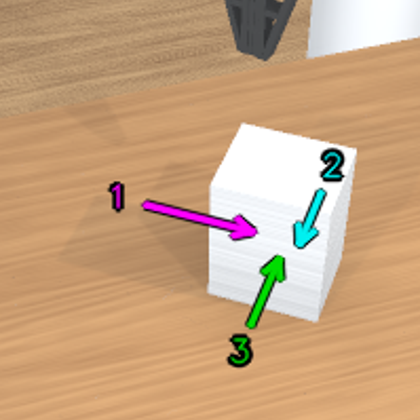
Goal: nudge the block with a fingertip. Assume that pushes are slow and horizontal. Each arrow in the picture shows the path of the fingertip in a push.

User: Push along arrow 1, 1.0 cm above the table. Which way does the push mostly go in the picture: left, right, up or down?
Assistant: right

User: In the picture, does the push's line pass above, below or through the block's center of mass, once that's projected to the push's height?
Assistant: Above it

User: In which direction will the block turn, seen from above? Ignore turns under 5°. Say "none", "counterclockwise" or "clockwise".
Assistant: clockwise
